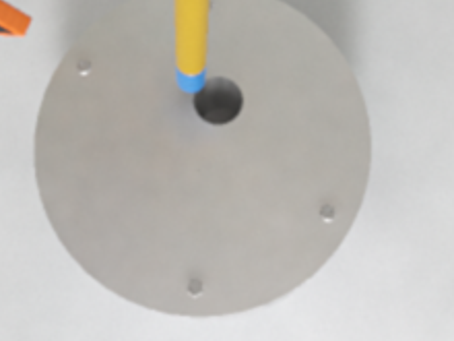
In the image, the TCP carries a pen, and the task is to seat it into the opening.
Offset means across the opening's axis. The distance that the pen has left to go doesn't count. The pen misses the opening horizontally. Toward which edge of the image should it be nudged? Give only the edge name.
right

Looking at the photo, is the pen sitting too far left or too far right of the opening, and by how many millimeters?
Too far left, 7.0 mm

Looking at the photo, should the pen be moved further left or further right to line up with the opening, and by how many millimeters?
Further right, 7.0 mm

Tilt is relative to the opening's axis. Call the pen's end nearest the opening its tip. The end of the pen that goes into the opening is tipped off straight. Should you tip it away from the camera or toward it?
away

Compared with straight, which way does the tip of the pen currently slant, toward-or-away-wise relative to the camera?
Toward the camera

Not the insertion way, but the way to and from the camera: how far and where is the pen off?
5.7 mm too far from the camera

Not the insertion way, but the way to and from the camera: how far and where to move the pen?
5.7 mm closer to the camera

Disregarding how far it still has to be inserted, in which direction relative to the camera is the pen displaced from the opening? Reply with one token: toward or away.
away

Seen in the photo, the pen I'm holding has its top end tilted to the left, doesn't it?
No
